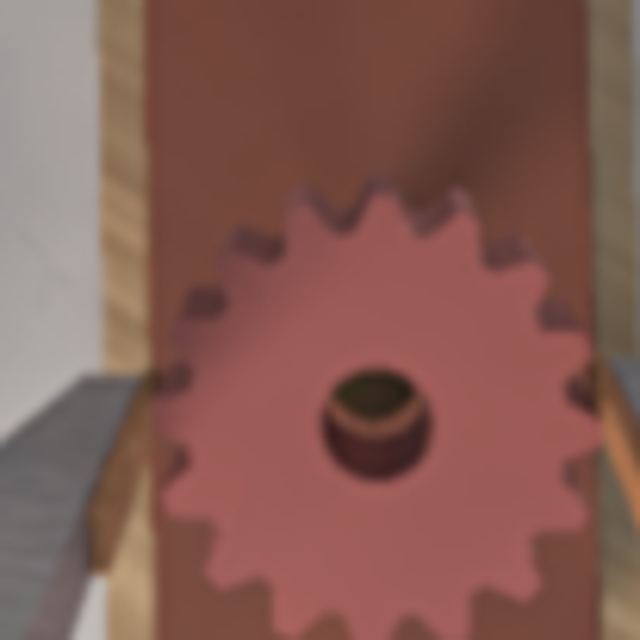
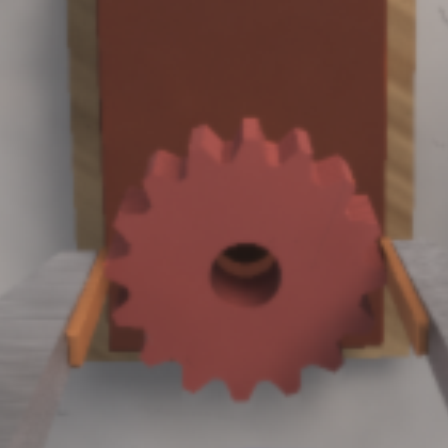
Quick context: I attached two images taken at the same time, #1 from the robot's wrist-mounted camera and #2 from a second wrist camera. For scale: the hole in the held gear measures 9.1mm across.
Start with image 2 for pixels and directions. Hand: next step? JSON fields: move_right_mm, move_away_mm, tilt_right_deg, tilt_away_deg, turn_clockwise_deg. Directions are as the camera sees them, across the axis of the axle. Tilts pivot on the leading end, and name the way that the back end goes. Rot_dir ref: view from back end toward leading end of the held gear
{"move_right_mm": 0.1, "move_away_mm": -0.2, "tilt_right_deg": 0, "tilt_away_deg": 0, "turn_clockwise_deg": 0}
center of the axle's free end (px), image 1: (373, 374)
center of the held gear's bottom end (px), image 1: (374, 382)
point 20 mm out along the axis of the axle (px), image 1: (375, 444)
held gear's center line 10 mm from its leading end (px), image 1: (376, 416)
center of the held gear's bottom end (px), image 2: (245, 245)
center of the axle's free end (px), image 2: (245, 236)
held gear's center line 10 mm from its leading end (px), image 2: (245, 270)
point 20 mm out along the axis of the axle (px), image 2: (247, 286)
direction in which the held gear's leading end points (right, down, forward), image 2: [0.03, -0.05, 1.00]
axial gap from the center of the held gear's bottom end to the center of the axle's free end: 3.5 mm
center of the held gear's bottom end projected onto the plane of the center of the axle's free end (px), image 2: (245, 237)
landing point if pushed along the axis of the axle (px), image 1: (374, 372)
